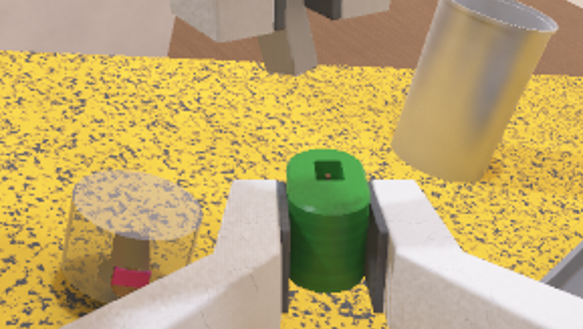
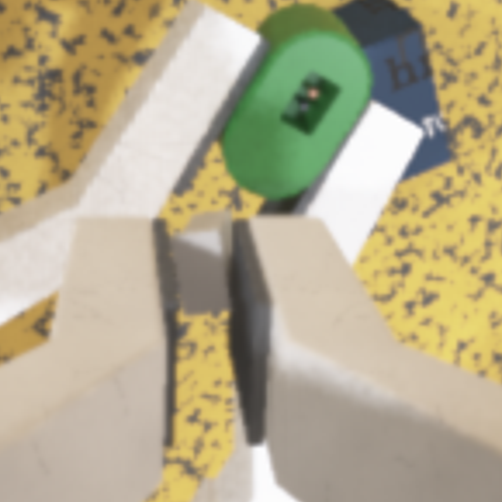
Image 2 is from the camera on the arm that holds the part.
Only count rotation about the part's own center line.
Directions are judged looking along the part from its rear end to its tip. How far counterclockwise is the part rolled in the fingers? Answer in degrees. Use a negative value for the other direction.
11

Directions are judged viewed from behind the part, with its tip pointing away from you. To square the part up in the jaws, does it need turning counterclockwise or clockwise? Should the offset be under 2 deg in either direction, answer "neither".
Clockwise
